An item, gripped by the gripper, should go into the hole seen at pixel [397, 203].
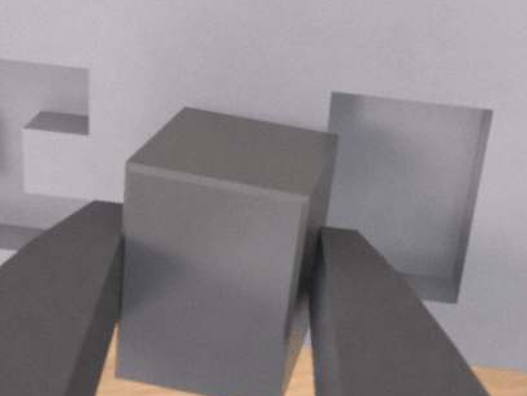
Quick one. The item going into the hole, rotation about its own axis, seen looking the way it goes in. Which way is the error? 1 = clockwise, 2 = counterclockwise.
1

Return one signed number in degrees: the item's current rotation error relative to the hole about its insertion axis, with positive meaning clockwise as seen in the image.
2

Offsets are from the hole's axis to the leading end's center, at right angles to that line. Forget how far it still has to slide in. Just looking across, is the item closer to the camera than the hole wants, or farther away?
farther away

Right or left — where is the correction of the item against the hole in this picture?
Right

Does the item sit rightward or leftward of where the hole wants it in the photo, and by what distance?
Leftward, 21.4 mm

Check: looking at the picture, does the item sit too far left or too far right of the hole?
Too far left

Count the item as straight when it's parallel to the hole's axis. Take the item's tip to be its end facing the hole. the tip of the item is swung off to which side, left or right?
right

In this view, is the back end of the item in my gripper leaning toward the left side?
Yes

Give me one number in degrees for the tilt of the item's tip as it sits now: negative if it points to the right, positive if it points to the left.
-6°
